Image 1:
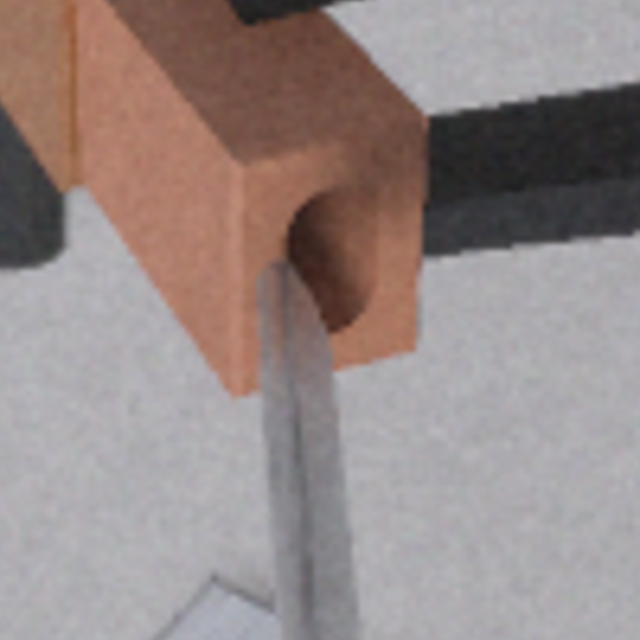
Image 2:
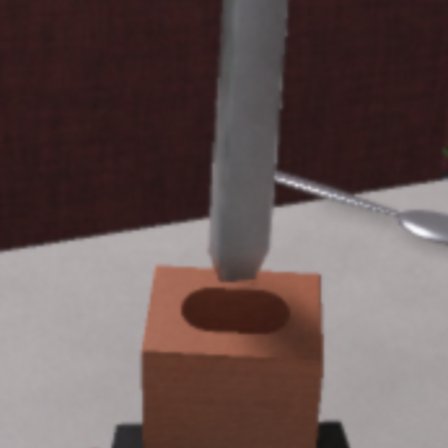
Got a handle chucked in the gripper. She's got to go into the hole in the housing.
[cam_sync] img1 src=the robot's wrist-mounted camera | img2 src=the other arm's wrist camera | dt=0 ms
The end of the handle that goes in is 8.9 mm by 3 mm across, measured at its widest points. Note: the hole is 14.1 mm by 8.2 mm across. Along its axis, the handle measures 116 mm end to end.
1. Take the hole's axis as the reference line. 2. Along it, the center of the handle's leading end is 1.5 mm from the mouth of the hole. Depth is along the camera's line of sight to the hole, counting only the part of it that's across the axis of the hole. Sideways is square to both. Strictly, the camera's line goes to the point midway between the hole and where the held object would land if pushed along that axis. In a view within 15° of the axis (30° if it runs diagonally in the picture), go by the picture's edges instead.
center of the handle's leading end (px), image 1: (290, 284)
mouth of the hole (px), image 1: (331, 262)
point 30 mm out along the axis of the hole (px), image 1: (514, 486)
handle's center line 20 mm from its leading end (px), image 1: (303, 441)
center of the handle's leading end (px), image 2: (237, 278)
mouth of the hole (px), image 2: (235, 310)
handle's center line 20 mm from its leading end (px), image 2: (247, 130)
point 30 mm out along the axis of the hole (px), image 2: (243, 114)
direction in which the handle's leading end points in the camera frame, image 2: [-0.06, 0.98, 0.18]
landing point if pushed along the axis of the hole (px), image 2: (236, 287)
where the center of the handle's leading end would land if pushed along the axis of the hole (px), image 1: (282, 274)

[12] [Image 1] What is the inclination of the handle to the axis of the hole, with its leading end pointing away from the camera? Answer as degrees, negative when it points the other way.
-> 13

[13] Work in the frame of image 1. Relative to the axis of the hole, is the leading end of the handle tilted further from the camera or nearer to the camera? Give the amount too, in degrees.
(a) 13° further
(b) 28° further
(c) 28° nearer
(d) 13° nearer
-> a

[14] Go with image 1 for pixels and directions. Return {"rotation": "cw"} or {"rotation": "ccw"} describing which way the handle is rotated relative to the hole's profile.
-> {"rotation": "ccw"}

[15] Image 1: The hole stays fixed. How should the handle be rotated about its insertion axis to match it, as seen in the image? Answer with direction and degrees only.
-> clockwise 29 degrees

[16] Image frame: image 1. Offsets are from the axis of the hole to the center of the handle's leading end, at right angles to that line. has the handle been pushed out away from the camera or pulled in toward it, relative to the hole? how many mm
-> pulled in toward the camera, 2.3 mm

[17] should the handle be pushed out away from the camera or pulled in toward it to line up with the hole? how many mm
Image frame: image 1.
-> pushed out away from the camera, 2.3 mm

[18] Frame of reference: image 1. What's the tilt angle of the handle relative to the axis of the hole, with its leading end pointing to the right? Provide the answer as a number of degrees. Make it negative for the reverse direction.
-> 18

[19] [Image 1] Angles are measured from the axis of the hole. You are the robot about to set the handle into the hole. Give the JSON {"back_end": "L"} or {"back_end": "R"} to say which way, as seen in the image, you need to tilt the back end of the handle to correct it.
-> {"back_end": "R"}
